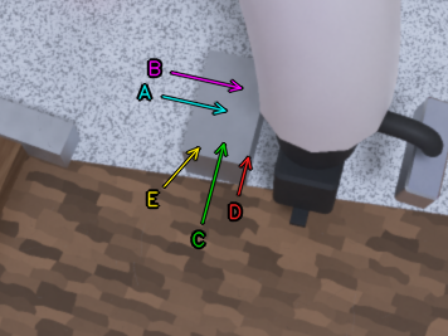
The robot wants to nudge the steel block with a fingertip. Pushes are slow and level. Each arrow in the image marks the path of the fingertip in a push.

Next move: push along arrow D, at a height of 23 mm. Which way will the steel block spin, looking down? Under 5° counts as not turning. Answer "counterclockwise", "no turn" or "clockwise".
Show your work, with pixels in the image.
The push goes from (238, 194) to (248, 157).
In the image, it goes mostly up.
The center of mass is at (228, 118).
The push's line passes right of the center of mass.
Pushing up, right of the center of mass, turns it counterclockwise.
Answer: counterclockwise
